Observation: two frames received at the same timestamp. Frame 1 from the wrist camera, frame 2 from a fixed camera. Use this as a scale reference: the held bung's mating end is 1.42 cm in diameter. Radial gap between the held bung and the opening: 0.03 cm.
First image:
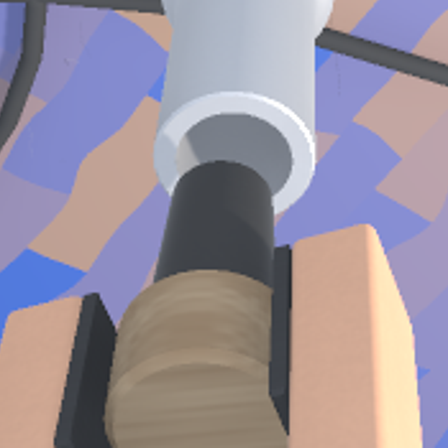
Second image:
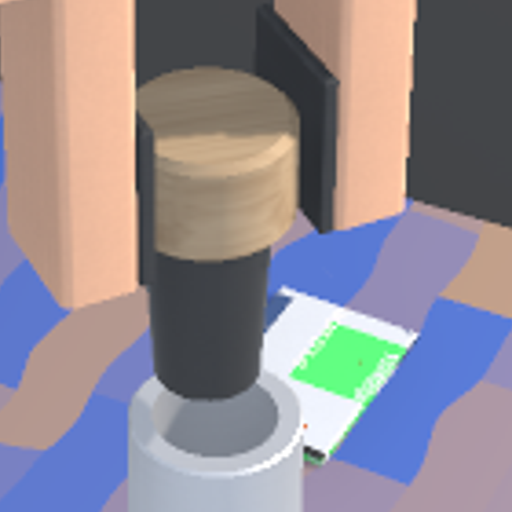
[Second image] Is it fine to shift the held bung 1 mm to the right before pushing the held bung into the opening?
Yes. It's already straight, so go ahead.
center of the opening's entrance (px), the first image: (234,160)
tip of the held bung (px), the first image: (222,201)
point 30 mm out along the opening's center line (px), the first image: (220,331)
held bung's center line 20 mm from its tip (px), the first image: (212,318)
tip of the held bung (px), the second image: (206,365)
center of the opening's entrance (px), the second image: (215,414)
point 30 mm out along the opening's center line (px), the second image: (216,211)
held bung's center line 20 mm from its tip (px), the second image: (207,229)
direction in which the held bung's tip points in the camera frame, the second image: [0.05, 0.81, 0.58]
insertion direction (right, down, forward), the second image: [0.05, 0.81, 0.58]
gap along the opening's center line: 8 mm
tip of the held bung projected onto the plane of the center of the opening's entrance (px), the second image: (206,416)
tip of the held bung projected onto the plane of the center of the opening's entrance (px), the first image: (226,162)
